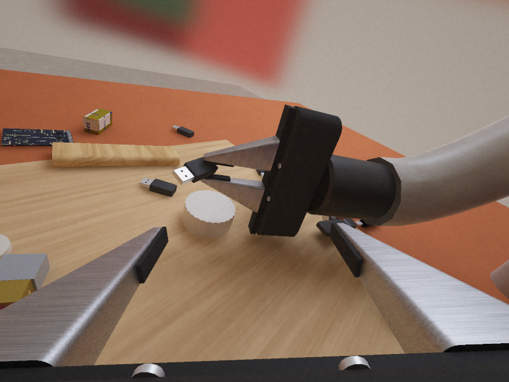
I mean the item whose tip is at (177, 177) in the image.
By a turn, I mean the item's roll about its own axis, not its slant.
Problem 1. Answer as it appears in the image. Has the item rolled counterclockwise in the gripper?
no
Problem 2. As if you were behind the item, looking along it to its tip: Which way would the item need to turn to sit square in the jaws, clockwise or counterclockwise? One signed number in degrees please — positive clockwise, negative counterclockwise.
+24.0
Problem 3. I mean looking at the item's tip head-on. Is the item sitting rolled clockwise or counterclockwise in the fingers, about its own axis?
clockwise
